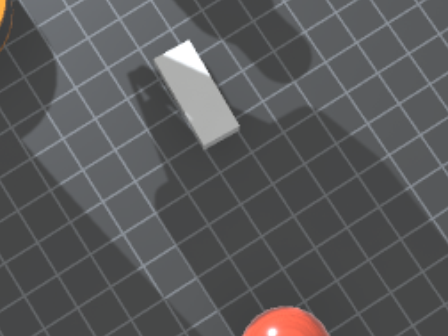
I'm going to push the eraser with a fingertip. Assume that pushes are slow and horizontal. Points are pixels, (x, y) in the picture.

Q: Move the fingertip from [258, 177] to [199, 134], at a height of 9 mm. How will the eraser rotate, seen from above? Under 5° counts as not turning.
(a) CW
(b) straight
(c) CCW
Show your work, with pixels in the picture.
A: In the picture, it goes mostly left.
The center of mass is at [196, 94].
The push's line passes below the center of mass.
Pushing left, below the center of mass, turns it clockwise.
Answer: a
